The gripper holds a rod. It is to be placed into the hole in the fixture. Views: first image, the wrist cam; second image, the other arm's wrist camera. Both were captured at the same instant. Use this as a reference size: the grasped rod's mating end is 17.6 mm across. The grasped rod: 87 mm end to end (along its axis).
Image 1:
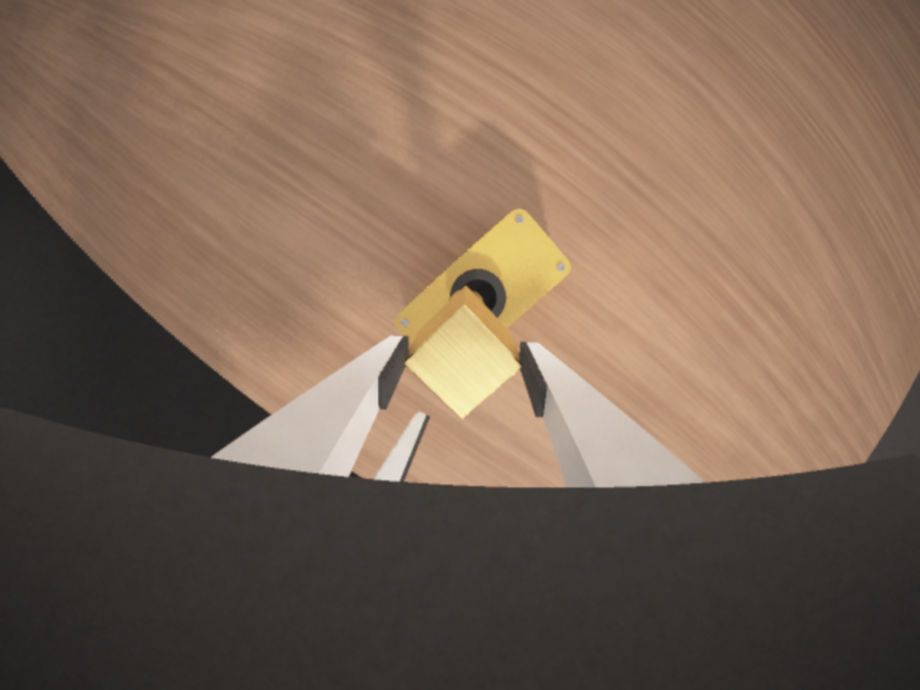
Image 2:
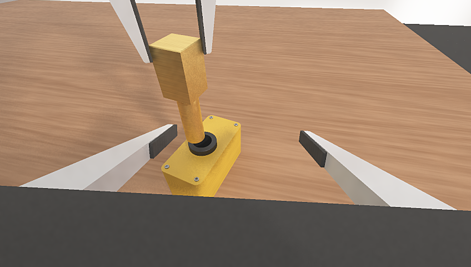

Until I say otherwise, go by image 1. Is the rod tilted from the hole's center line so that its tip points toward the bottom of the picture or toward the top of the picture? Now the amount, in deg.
2 degrees up
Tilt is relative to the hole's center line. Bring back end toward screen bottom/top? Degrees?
Toward screen top, 2°
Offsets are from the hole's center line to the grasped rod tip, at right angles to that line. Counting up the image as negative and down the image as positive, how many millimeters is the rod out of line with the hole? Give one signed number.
+3 mm
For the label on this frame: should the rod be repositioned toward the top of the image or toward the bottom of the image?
Top
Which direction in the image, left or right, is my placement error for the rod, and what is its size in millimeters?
Left, 6 mm
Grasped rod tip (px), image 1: [465, 307]
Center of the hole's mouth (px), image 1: [478, 297]
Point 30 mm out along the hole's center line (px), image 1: [479, 306]
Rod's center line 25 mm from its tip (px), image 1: [465, 318]
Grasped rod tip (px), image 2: [195, 136]
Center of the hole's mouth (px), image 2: [202, 140]
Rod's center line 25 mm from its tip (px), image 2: [191, 116]
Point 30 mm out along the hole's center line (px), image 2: [197, 117]
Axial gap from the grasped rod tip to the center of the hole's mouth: 11 mm
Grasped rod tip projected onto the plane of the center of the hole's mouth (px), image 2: [197, 144]
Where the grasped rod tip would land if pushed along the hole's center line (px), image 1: [466, 304]
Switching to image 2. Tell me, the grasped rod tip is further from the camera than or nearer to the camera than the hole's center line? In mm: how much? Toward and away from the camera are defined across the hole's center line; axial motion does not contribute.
4 mm nearer
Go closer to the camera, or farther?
Farther.
